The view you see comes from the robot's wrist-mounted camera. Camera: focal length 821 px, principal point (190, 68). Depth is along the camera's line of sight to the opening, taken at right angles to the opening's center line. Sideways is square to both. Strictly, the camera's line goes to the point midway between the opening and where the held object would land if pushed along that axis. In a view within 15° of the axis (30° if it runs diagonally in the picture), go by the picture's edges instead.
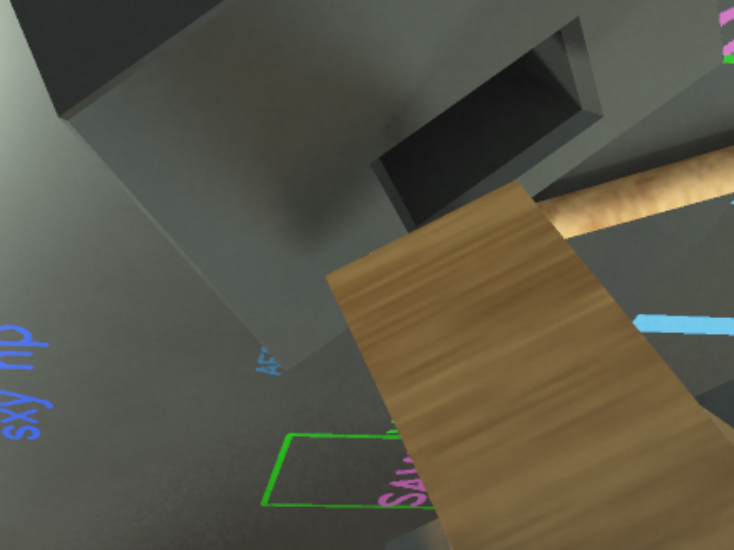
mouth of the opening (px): (493, 138)
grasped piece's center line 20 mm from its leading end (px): (529, 413)
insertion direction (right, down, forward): [-0.35, -0.49, 0.80]
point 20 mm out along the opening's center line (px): (617, 245)
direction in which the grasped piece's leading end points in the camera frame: [-0.23, -0.56, 0.80]
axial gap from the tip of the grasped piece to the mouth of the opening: 8.7 mm
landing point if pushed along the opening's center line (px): (391, 211)
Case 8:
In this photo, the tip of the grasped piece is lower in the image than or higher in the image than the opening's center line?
lower
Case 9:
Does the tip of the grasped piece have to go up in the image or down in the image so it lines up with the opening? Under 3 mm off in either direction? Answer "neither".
up
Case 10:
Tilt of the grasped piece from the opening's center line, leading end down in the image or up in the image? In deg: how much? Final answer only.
8° up
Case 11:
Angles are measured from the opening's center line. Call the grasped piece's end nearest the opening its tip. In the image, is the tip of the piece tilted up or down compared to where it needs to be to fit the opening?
up
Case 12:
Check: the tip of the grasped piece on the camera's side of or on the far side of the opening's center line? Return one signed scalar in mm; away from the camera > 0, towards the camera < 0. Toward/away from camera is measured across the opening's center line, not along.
-3.3
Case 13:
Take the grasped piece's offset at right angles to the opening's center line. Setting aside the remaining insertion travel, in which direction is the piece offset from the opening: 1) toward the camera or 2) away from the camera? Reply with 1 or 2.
1
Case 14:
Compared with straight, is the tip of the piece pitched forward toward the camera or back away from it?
The tip is pitched back away from the camera.
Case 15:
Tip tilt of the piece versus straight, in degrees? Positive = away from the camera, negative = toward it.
+2°
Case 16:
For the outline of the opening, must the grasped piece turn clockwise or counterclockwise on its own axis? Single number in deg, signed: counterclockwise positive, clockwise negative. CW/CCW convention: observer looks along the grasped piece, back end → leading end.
3
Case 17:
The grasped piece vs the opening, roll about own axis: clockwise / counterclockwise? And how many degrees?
3° clockwise
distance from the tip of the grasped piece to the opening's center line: 15.5 mm
